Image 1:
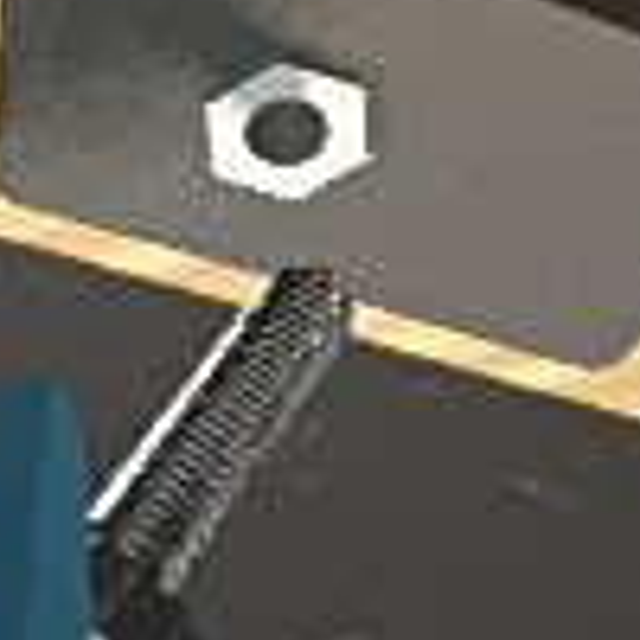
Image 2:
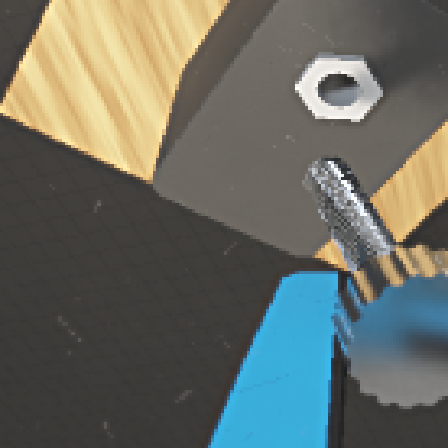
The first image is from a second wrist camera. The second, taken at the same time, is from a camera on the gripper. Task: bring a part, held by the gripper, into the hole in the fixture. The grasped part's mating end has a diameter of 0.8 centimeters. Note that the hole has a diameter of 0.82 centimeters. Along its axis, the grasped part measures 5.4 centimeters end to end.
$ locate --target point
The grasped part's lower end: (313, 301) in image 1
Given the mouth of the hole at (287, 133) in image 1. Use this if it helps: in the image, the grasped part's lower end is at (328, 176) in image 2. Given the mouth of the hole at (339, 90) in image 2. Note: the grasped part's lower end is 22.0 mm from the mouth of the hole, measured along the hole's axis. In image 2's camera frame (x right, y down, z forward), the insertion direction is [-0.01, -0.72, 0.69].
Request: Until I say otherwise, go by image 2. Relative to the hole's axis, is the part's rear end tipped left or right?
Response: right
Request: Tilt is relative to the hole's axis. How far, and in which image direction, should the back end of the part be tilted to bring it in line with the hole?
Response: 14° to the left
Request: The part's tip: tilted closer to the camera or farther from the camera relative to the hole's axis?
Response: farther
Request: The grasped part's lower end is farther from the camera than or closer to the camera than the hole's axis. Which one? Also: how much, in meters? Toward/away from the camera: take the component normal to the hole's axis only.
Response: farther, 0.0007 m
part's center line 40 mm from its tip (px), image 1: (114, 579)
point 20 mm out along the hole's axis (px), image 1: (303, 281)
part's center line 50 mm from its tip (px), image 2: (413, 326)
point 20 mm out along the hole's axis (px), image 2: (331, 165)
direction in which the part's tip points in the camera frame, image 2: [-0.30, -0.39, 0.87]
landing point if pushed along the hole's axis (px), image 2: (336, 93)
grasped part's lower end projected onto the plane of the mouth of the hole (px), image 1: (295, 136)
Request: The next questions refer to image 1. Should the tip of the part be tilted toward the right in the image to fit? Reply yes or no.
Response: no
